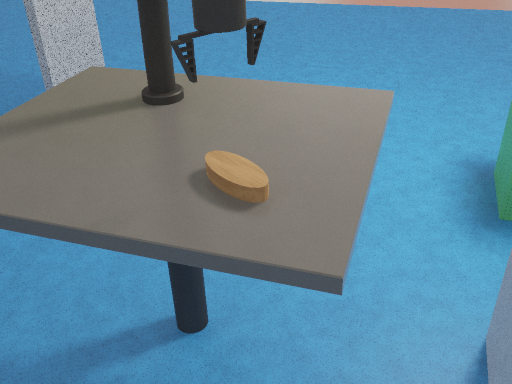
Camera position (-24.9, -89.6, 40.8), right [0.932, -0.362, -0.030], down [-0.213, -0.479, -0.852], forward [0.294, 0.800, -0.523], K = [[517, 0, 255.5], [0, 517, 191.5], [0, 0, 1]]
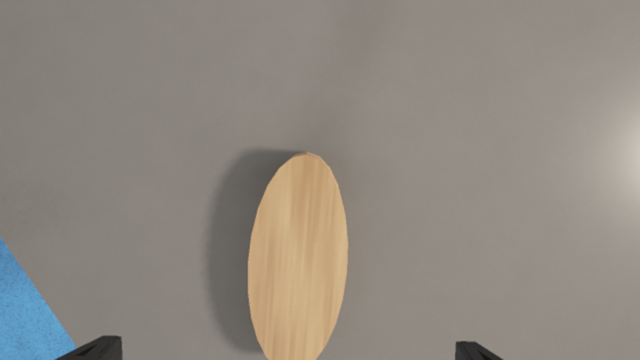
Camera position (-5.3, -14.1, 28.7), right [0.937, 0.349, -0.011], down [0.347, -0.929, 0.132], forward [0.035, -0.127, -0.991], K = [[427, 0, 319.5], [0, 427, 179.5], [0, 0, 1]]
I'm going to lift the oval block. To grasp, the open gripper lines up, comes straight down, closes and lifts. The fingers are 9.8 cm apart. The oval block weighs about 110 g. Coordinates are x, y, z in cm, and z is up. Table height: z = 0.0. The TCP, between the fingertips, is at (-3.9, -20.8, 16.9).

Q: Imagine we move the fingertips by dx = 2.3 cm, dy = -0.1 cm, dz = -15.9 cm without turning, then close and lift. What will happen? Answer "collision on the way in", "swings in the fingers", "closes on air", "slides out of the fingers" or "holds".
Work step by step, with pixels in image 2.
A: Open fingertips: (267, 238) and (414, 240)
Their height above the table: 1.0 cm
Way in: a finger hits the oval block at (262, 251).
Answer: collision on the way in
